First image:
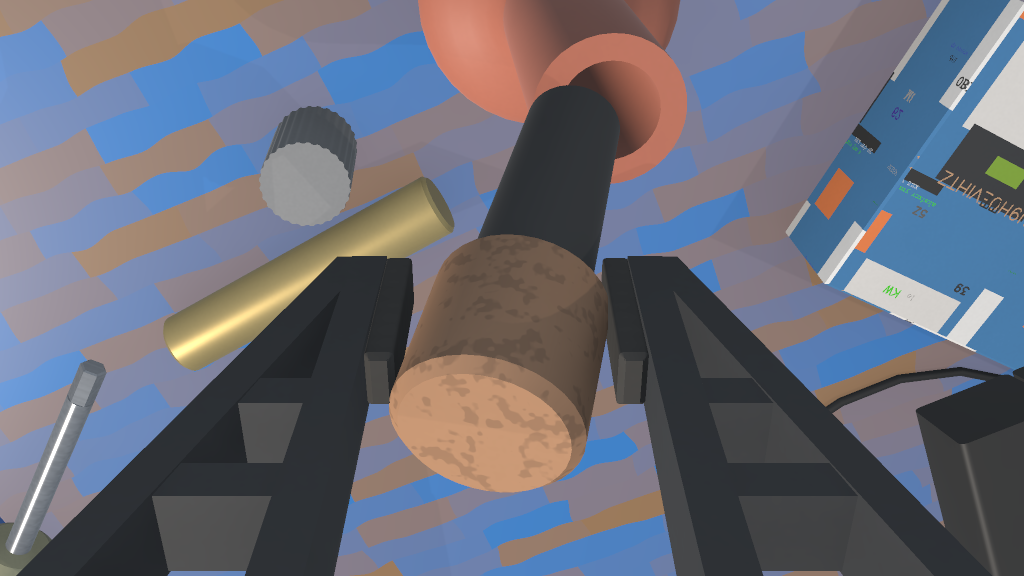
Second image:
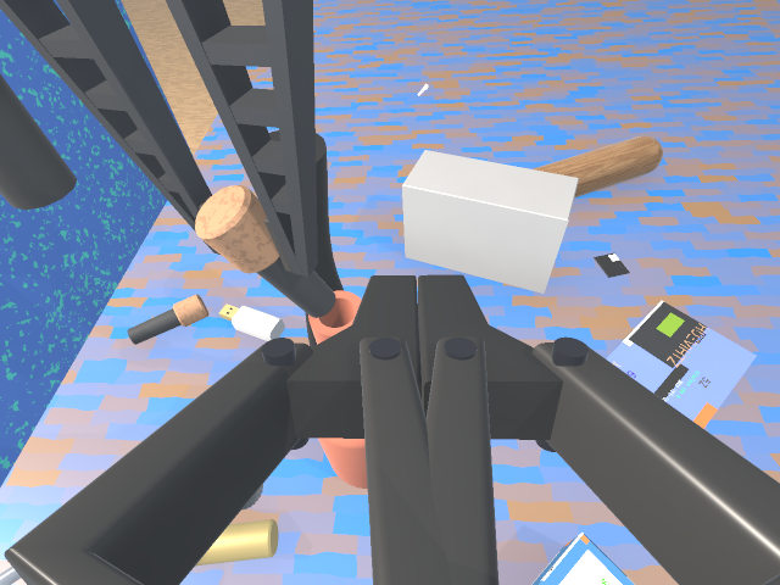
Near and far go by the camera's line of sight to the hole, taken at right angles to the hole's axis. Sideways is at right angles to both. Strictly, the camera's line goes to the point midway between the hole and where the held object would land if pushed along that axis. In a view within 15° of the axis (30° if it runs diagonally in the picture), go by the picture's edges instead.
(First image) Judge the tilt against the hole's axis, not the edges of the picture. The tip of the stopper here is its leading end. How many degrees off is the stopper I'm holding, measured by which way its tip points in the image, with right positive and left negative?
20°
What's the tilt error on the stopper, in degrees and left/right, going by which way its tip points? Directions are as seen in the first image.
20° right
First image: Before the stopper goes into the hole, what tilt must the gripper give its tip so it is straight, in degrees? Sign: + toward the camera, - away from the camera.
-5°
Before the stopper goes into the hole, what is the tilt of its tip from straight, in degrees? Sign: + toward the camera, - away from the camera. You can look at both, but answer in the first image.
+5°
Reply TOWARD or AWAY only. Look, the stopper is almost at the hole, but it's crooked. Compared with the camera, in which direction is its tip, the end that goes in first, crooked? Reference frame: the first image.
TOWARD
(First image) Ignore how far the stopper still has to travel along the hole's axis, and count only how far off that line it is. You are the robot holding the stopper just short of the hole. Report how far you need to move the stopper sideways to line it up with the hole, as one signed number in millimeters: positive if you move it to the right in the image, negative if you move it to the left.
+4 mm
